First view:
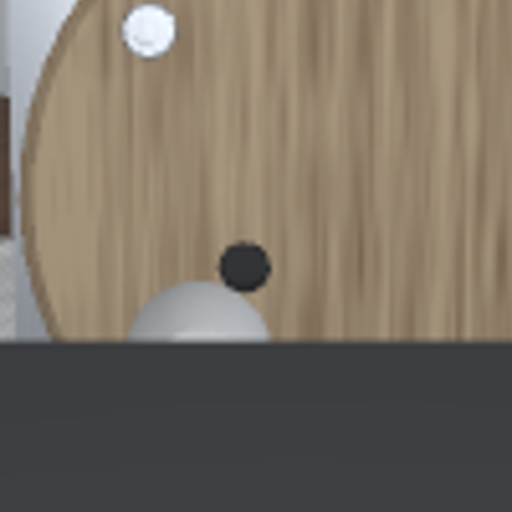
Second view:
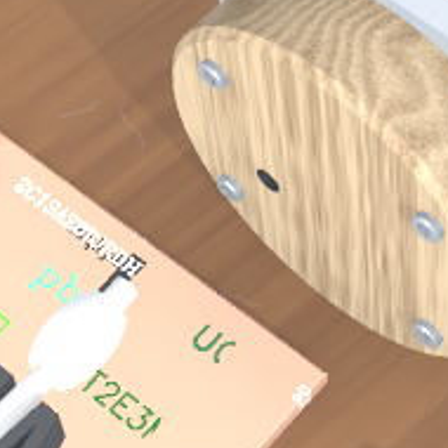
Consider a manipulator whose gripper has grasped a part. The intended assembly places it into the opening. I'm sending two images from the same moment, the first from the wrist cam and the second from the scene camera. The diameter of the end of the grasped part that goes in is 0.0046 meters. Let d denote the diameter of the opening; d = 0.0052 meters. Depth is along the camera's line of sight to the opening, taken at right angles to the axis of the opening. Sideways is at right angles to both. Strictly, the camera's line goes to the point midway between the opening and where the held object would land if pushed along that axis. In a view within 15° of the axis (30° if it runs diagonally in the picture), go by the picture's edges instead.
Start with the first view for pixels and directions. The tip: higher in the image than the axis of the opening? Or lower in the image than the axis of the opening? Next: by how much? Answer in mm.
0.5 mm higher
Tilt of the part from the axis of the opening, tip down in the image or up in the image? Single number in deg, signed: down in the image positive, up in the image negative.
0.1
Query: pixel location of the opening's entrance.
(244, 267)
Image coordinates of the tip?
(194, 324)
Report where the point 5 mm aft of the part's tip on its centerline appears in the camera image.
(196, 337)
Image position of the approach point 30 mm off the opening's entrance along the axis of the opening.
(242, 329)
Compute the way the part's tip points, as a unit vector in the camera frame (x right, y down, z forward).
[-0.06, -0.17, 0.98]
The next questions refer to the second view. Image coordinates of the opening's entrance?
(268, 180)
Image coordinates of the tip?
(127, 286)
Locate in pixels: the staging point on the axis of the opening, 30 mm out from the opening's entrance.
(147, 299)
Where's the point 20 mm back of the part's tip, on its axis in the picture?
(46, 373)
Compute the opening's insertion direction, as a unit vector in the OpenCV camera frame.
[0.65, -0.62, 0.43]
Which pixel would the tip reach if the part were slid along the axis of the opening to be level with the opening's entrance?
(250, 166)
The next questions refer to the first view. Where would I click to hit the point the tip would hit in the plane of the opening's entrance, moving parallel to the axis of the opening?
(205, 262)
